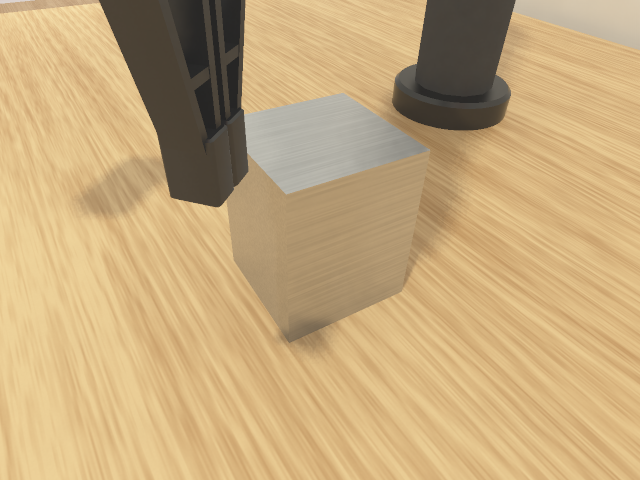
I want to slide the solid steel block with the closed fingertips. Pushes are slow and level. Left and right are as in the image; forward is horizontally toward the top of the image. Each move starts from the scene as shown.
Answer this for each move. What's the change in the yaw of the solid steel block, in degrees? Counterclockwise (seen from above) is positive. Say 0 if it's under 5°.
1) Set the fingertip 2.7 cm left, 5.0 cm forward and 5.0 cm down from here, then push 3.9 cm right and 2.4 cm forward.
-25
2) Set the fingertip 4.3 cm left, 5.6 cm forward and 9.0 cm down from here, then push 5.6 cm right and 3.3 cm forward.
-42
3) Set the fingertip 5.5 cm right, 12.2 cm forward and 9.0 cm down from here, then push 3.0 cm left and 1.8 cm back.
30
